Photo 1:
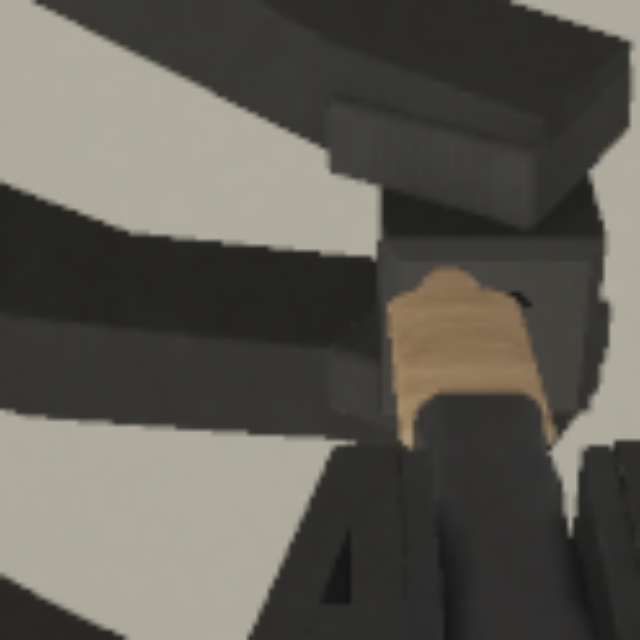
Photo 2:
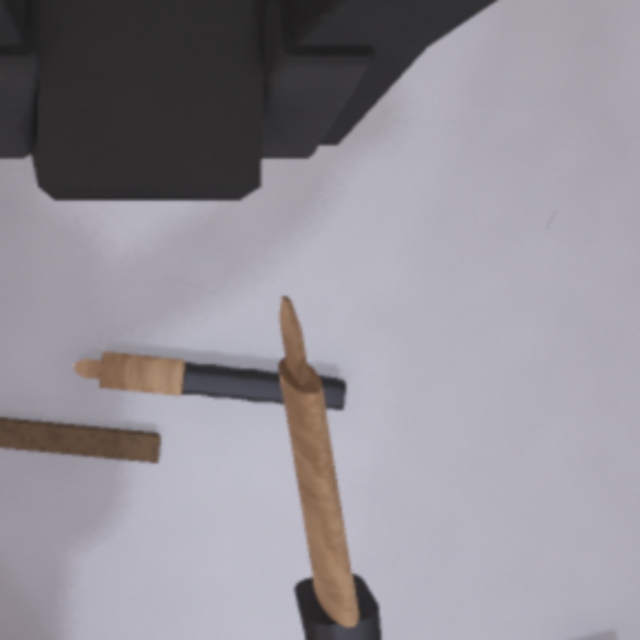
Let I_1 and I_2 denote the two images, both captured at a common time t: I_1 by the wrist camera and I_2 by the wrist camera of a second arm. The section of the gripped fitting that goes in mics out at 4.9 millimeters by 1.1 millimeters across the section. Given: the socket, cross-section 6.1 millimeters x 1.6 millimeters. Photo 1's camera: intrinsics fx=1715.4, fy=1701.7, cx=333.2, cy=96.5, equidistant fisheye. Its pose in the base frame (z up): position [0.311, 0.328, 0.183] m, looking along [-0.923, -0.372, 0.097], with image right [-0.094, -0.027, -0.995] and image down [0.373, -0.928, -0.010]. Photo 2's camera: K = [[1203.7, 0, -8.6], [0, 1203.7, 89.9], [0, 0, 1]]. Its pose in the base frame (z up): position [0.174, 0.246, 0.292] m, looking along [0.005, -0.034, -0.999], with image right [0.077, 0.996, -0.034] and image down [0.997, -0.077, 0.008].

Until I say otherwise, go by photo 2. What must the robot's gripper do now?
Swing the gripped fitting's back end 10° to the left and 3° nearer to the camera, pivoting on its tip. Move the gripped fitting 9.6 mm to the left and 3.3 mm further from the camera. Then push it straight in.
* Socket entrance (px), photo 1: (498, 299)
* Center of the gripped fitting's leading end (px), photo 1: (446, 271)
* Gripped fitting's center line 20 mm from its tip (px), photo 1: (468, 383)
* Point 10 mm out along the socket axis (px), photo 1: (509, 368)
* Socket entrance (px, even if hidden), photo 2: (178, 183)
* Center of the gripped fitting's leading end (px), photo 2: (287, 298)
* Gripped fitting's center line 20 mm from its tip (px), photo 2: (322, 515)
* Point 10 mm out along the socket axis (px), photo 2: (177, 291)
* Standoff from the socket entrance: 9.3 mm
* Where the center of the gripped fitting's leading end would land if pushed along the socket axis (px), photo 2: (289, 193)
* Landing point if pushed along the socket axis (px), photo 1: (440, 210)
